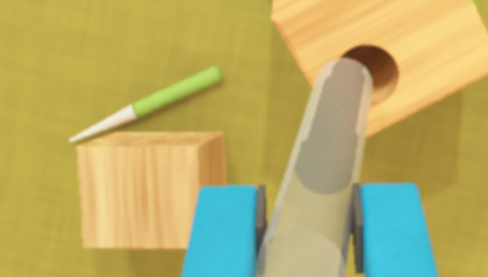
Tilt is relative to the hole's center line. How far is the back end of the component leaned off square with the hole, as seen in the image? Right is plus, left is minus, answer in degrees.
-7°
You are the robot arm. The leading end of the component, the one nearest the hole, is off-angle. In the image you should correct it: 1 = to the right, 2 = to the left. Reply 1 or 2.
2
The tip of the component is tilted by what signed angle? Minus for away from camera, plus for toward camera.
-3°
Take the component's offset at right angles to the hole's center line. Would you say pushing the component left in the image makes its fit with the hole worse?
Yes
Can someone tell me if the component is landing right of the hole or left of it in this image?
It's landing left of it.
